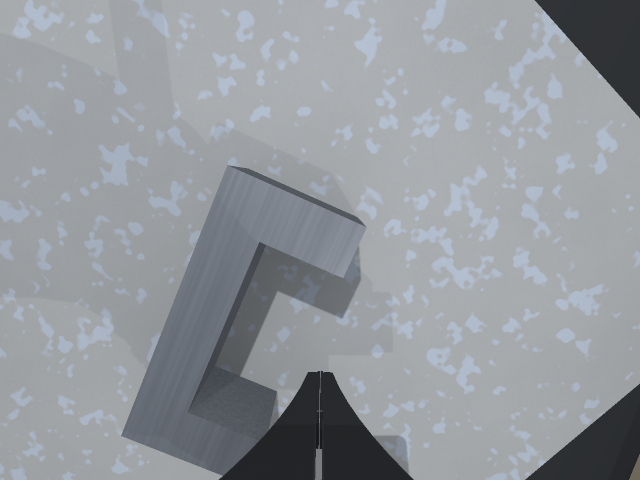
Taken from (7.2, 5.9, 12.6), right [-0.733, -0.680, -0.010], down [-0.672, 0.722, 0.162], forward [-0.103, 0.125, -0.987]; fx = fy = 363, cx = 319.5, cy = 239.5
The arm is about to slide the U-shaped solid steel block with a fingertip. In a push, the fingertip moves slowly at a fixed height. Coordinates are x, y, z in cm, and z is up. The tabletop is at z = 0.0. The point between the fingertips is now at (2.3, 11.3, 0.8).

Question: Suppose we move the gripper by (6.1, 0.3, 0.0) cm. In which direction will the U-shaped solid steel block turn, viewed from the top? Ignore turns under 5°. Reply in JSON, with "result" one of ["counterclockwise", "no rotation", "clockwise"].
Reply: {"result": "clockwise"}
